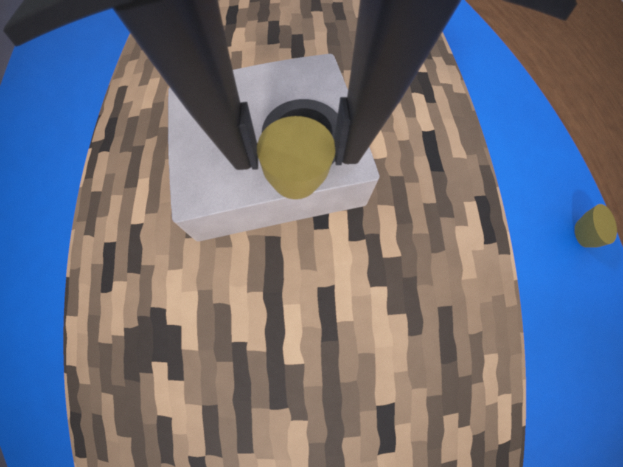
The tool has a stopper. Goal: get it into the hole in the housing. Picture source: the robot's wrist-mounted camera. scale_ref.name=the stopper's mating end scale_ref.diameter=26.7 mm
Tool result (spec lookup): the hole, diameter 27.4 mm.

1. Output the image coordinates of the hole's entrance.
[303, 130]
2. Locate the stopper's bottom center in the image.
[295, 177]
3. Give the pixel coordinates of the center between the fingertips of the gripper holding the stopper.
[296, 156]
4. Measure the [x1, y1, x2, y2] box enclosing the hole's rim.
[274, 108, 332, 155]
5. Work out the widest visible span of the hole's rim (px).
58 px
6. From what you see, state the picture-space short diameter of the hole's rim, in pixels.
47 px
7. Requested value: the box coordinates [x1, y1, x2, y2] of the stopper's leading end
[271, 156, 319, 199]
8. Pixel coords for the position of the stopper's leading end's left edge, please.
[271, 177]
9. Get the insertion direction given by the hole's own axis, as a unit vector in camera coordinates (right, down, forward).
[-0.01, 0.29, 0.96]
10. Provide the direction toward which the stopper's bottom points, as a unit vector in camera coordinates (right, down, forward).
[-0.04, 0.31, 0.95]
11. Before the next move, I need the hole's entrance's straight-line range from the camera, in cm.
15.5 cm
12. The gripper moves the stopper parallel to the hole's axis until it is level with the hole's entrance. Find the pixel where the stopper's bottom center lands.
[295, 181]
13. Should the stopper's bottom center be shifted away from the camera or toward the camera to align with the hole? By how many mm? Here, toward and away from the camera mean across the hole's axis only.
away, 27 mm
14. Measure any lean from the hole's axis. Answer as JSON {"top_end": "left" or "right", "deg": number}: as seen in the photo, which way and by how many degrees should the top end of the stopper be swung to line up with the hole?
{"top_end": "left", "deg": 2}
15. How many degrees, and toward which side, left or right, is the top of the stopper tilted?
2 degrees, right
